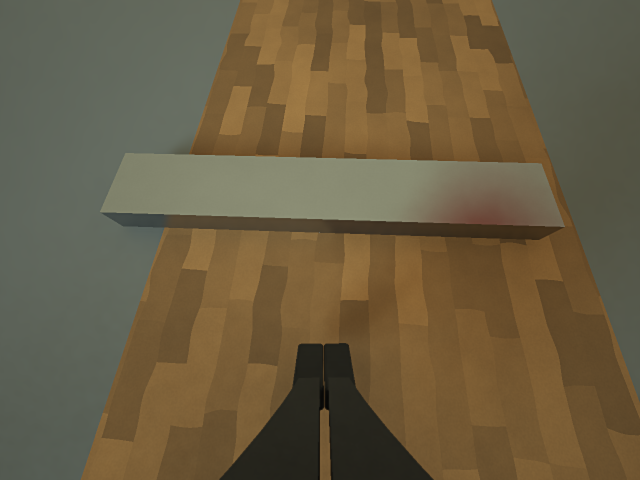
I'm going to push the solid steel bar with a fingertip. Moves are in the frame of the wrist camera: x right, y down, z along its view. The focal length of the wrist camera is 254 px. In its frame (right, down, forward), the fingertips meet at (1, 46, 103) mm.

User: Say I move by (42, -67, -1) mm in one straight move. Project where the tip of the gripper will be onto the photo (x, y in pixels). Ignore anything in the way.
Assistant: (428, 186)

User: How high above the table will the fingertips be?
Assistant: 36 mm

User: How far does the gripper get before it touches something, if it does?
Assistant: All the way
